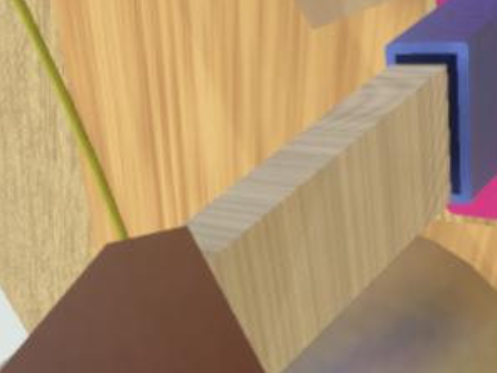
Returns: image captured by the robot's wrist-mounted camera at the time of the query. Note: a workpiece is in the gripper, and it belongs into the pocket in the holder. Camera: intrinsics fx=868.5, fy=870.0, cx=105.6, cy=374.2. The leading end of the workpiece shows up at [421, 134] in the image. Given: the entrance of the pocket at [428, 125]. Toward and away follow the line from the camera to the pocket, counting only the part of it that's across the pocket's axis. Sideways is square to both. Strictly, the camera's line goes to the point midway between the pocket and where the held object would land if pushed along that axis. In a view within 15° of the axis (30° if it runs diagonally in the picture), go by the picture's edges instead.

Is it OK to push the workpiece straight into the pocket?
Yes. It's lined up and straight, so guide it straight in.
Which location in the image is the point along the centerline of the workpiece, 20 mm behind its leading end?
[355, 192]
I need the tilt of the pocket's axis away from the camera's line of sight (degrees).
34.5
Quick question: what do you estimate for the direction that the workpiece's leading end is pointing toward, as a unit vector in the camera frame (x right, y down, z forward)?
[0.66, -0.56, 0.51]
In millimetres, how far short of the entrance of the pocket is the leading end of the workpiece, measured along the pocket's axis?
3 mm
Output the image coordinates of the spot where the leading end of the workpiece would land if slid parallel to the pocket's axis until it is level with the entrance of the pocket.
[429, 127]
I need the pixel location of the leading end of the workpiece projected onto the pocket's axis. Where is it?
[420, 133]
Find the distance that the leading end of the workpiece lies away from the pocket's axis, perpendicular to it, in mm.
0
